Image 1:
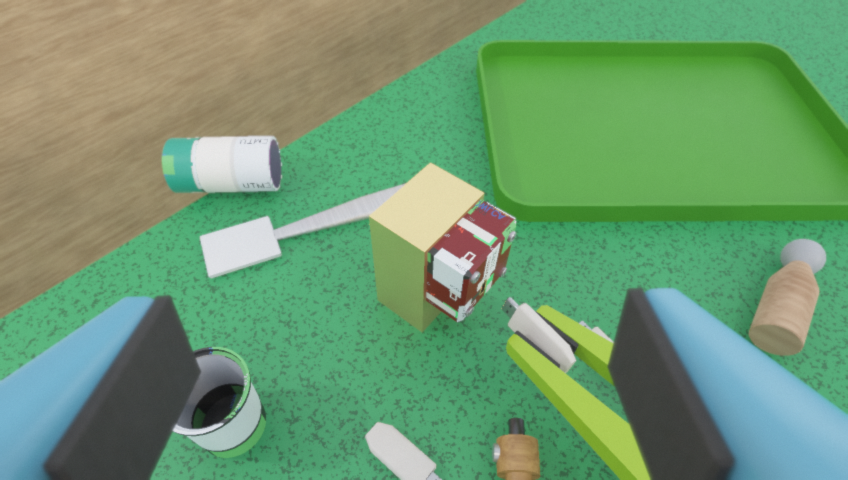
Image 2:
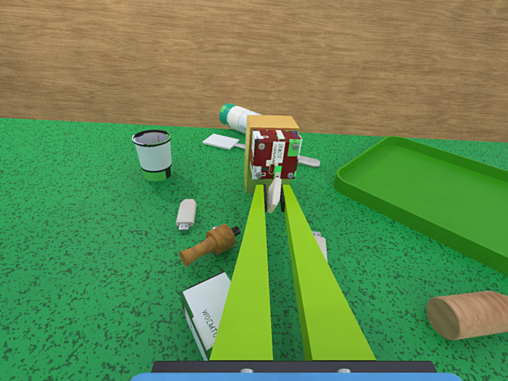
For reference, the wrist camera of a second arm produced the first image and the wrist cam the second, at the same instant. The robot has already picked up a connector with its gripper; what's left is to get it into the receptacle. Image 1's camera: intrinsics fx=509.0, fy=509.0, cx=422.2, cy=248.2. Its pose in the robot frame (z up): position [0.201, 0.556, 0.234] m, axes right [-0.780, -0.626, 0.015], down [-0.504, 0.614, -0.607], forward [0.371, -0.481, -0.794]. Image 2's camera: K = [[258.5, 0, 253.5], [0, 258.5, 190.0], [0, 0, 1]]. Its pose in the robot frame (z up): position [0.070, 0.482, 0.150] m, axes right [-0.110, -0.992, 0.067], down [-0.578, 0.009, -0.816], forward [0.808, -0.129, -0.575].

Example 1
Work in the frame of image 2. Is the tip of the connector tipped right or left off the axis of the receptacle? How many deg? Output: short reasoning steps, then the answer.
Tip at (275, 179)
30 mm back along its center line: (272, 201)
If it were straight, that would be at (282, 202)
The difference has a component of 9.2 px left
At about 1.38 px/mm, that's 9.2 / 1.38 = 6.7 mm
Its tail end leans asin(6.7 / 30) = 13° that way, so its tip points right
So: right, 13°

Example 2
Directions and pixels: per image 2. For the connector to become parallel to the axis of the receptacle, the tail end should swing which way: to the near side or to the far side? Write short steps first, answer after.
Tip at (275, 179)
30 mm back along its center line: (272, 201)
If it were straight, that would be at (282, 202)
The difference has a component of 3.1 px to the near side
At about 1.06 px/mm, that's 3.1 / 1.06 = 2.9 mm
Its tail end leans asin(2.9 / 30) = 6° that way, so its tip points to the far side
So: far side

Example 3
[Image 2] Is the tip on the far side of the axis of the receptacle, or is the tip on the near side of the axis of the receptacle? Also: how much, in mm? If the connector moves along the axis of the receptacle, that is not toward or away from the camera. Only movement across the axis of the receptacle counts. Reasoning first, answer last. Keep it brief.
Image 2: tip at (275, 179), receptacle at (271, 168)
Image 1: tip at (505, 303), receptacle at (483, 287)
Let g be the gap along the axis, d the offset away from image 2's camera, and s the offset to the right in image 2
s ≈ 0.1 mm
In image 2 it looks 9.2 mm out along the axis: 0.54 g + 0.84 d = 9.2
In image 1 it looks 12.3 mm out along the axis: 0.97 g + 0.23 d + 0.04 s = 12.3
Solving: g = 11.9 mm, d = 3.3 mm
So: far side, 3.3 mm

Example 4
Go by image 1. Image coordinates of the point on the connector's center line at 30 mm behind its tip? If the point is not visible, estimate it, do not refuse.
(554, 351)

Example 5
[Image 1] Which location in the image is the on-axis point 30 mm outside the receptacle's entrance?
(540, 324)

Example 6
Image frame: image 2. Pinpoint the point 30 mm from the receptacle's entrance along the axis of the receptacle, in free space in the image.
(278, 189)

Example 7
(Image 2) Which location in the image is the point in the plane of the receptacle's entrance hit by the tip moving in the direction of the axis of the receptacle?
(273, 172)

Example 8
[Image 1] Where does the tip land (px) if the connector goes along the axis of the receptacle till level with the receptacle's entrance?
(484, 289)

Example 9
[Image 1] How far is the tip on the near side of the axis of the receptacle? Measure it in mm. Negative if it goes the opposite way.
-3.4
